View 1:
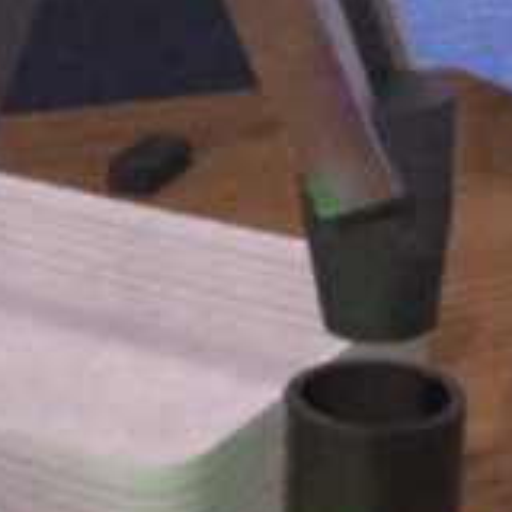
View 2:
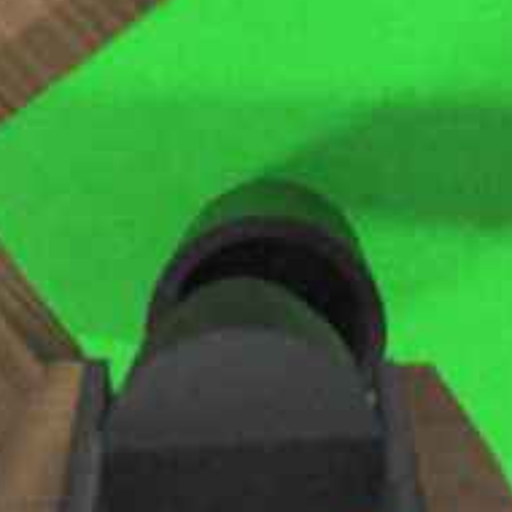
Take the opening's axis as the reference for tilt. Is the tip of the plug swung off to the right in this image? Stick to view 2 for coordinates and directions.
No.
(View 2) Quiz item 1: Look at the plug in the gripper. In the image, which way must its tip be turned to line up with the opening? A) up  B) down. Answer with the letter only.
B
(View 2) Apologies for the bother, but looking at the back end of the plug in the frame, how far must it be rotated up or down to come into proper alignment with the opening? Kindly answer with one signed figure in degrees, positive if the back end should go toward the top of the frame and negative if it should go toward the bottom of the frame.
+3.4°
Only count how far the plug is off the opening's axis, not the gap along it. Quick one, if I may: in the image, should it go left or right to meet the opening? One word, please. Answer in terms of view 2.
right
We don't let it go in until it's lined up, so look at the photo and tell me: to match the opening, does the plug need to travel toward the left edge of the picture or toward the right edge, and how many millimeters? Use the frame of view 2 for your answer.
Toward the right edge, 2.4 mm
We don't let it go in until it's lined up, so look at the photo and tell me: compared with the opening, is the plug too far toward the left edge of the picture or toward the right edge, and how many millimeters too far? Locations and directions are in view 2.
Toward the left edge, 2.4 mm
